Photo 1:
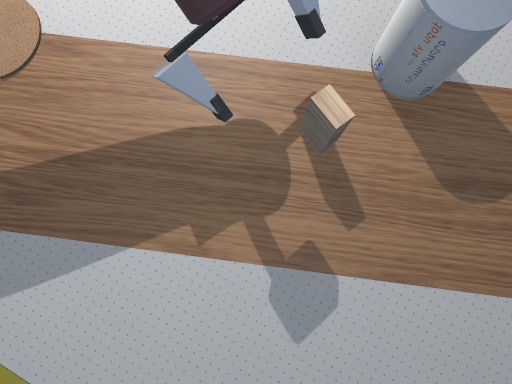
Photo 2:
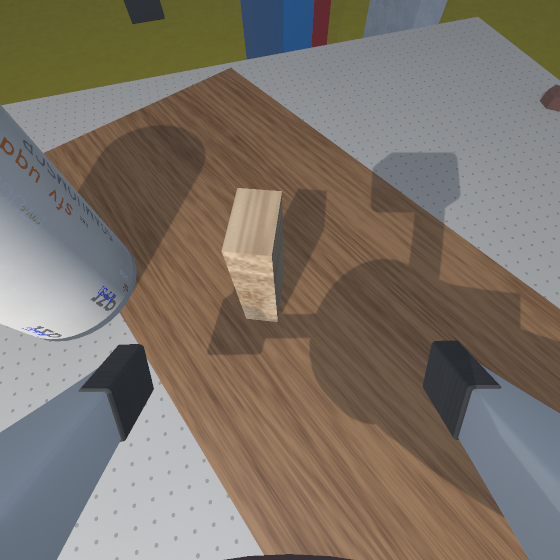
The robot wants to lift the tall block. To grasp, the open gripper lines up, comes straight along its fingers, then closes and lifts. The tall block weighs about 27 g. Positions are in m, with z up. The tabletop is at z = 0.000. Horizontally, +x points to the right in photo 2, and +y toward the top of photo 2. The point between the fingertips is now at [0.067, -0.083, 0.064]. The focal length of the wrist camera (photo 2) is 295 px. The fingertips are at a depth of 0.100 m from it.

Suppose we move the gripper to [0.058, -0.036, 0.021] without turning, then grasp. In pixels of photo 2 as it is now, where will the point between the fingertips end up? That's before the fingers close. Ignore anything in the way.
[269, 294]

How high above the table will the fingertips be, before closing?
0.021 m

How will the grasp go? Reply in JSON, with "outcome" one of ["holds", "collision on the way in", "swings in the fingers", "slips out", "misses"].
{"outcome": "holds"}
